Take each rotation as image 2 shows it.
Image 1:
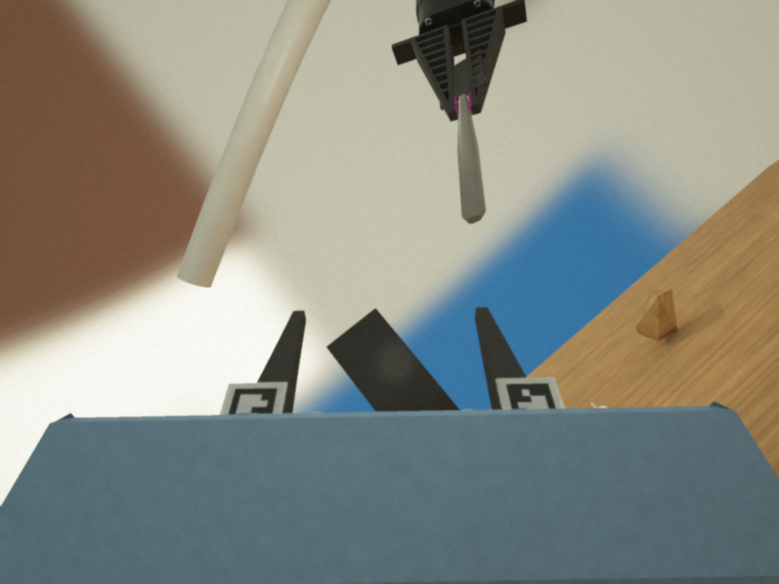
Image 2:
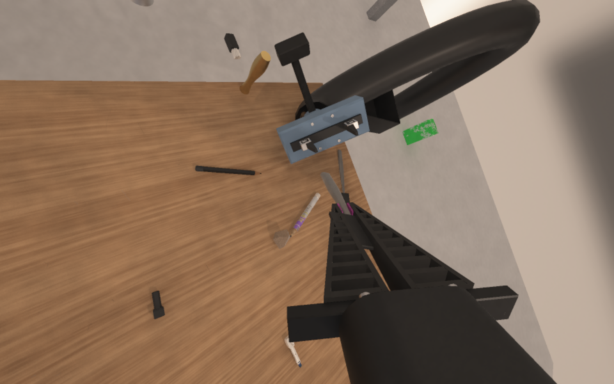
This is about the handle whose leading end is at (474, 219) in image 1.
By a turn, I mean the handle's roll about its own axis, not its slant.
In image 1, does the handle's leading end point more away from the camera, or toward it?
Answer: toward
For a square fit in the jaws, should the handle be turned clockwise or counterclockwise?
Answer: counterclockwise
